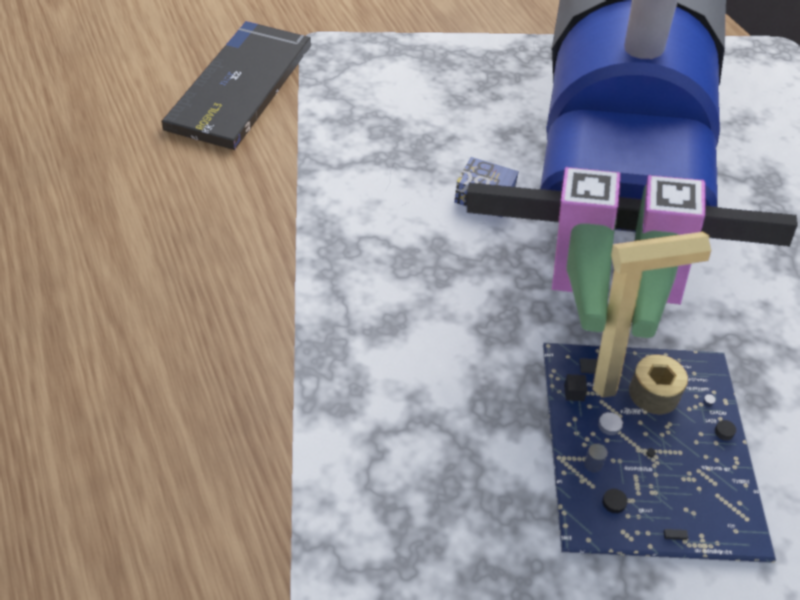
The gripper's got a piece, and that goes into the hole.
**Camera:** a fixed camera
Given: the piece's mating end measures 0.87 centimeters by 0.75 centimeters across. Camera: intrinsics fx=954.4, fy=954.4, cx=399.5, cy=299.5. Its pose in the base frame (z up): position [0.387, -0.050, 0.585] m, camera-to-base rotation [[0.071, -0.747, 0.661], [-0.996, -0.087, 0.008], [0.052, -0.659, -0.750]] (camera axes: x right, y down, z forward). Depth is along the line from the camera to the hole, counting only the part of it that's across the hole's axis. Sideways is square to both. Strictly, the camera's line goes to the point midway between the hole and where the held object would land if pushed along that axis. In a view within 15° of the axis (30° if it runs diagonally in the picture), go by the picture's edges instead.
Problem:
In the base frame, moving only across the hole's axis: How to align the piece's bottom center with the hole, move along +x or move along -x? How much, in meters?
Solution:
0.0182 m +x
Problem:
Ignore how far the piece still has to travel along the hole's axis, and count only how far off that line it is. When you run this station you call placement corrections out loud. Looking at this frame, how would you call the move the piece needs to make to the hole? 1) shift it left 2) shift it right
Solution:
2
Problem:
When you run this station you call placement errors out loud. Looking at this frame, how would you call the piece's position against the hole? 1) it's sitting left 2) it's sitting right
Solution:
1
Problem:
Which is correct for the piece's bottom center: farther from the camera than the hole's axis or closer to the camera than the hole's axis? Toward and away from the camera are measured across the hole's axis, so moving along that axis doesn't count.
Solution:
Closer
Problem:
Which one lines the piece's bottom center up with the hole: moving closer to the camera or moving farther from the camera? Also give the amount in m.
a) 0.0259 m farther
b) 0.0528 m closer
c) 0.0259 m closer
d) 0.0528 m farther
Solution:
a
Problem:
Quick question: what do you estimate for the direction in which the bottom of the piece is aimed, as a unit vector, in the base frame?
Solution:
[0.00, -0.09, -1.00]
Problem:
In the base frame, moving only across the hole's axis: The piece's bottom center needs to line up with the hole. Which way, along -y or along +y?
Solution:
-y
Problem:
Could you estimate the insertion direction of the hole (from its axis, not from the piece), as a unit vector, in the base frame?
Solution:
[0.00, 0.00, -1.00]
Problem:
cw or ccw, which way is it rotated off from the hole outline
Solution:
ccw
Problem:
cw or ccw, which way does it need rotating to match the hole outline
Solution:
cw
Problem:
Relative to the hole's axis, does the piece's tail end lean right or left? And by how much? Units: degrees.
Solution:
5° left
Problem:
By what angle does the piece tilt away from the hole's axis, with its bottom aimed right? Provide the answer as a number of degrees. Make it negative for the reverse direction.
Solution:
5
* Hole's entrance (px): (662, 374)
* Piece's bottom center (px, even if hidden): (605, 388)
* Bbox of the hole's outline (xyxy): [649, 365, 674, 384]
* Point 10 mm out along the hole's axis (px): (669, 357)
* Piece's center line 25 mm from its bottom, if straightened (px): (622, 341)
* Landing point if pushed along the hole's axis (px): (597, 410)
